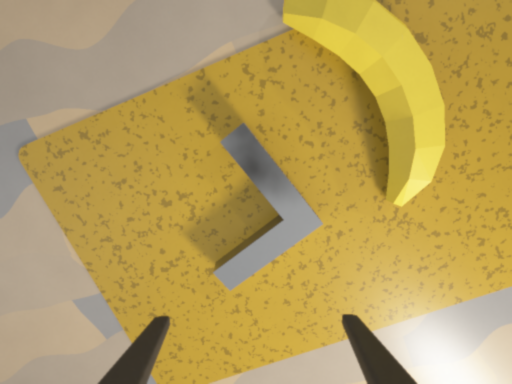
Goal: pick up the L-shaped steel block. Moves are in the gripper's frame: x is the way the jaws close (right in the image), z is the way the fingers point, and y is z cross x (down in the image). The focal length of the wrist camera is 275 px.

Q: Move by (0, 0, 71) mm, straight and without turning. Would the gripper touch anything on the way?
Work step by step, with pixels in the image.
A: Path of the gripper's tip: (256, 319) to (255, 237)
Height above the table: 101 mm to 30 mm
Nothing is in the way.
Answer: No.
